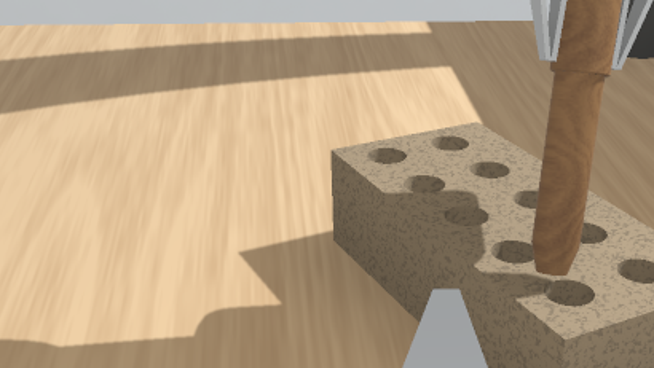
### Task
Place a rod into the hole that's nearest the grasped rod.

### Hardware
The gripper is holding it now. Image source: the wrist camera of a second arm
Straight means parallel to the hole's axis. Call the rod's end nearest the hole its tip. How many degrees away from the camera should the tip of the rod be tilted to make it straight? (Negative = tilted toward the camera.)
21°

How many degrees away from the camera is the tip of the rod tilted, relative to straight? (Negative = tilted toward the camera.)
-21°

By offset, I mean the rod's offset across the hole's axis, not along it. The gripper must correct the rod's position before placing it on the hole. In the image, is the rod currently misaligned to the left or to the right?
To the left

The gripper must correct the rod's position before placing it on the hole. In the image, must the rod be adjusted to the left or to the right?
To the right

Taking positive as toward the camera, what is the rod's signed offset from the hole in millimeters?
-3.6 mm

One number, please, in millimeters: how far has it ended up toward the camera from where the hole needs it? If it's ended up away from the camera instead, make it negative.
-3.6 mm
